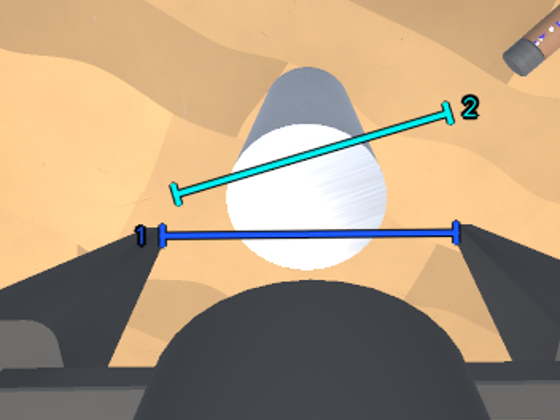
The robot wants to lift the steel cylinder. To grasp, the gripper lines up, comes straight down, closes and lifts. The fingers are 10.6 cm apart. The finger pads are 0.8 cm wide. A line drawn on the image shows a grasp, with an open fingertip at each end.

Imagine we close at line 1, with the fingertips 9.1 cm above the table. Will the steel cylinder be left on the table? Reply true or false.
true
